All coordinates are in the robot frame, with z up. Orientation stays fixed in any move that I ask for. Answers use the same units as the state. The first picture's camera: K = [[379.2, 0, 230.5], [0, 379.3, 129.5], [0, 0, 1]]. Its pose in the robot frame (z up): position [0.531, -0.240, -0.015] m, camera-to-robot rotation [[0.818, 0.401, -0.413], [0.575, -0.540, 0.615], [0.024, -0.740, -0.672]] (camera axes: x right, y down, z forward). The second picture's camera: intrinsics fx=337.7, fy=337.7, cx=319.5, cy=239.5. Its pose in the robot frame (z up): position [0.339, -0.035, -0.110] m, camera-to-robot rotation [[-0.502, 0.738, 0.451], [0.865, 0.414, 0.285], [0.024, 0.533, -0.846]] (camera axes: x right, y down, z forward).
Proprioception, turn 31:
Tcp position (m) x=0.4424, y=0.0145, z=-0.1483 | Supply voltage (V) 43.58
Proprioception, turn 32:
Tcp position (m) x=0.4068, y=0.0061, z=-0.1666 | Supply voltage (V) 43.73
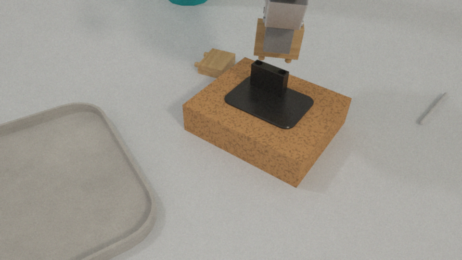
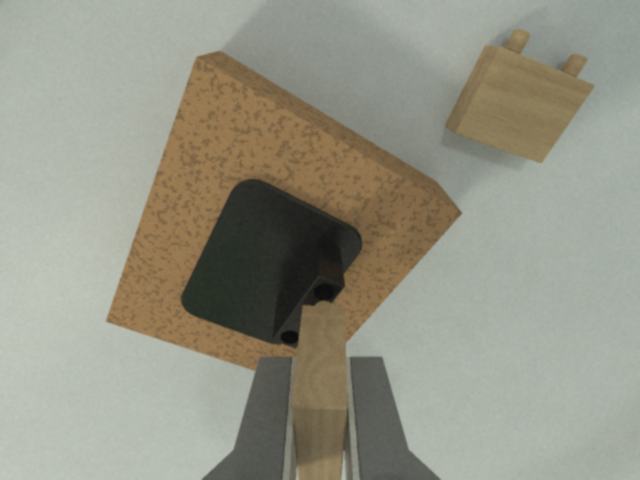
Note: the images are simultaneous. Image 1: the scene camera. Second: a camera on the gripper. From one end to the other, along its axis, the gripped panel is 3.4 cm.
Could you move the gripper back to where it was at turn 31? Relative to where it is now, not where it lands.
x=0.0356, y=0.0084, z=0.0183
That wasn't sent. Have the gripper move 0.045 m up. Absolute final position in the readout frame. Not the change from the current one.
x=0.4068, y=0.0061, z=-0.1216
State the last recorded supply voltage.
43.73 V
